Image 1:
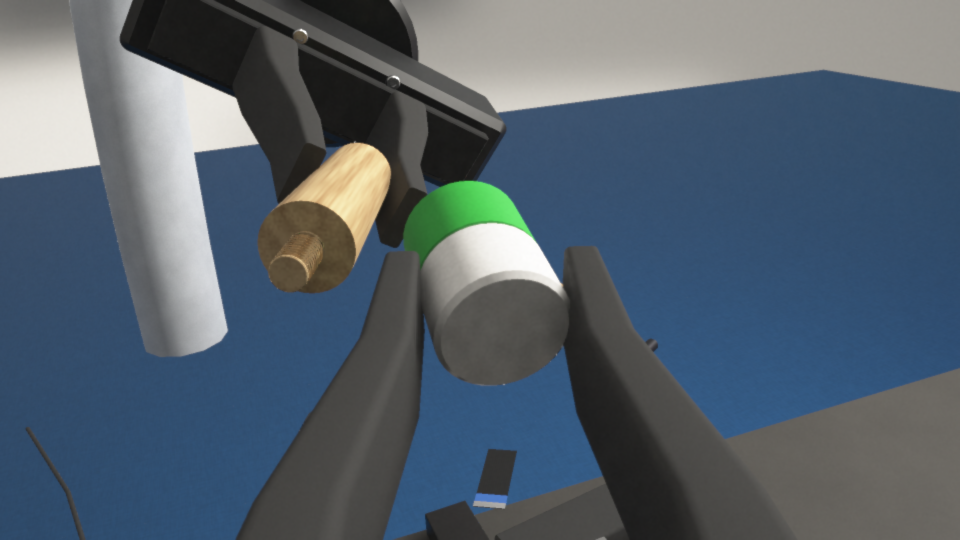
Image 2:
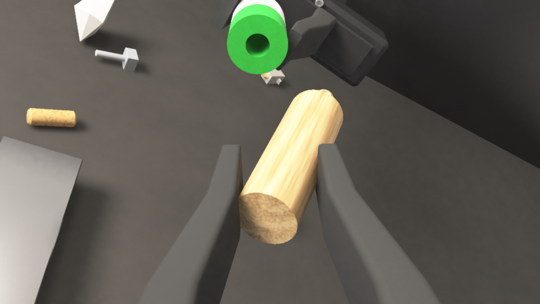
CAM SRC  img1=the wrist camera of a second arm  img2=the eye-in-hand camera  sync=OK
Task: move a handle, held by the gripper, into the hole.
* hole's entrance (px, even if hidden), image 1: [462, 234]
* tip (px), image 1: [287, 274]
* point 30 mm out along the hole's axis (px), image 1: [433, 169]
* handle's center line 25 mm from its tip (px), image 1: [318, 231]
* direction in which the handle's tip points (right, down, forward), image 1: [-0.04, 0.38, -0.92]
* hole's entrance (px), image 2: [257, 45]
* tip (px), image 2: [324, 98]
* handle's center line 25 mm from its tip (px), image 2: [308, 129]
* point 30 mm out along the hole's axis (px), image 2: [256, 77]
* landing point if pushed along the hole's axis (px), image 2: [323, 96]
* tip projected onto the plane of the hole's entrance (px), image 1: [288, 278]
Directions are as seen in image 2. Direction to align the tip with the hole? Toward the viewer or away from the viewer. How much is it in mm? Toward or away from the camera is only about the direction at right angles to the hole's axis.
25 mm toward
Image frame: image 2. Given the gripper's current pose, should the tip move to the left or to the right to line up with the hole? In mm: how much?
23 mm left
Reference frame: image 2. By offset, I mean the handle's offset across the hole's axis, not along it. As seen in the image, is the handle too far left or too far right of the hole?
Too far right
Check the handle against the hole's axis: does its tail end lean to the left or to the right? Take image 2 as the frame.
left
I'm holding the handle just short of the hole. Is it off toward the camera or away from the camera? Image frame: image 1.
It's off away from the camera.
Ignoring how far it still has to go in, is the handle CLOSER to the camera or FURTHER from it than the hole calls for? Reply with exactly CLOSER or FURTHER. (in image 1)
FURTHER
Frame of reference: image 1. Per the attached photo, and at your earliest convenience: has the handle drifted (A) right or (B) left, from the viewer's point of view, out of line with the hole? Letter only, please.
B
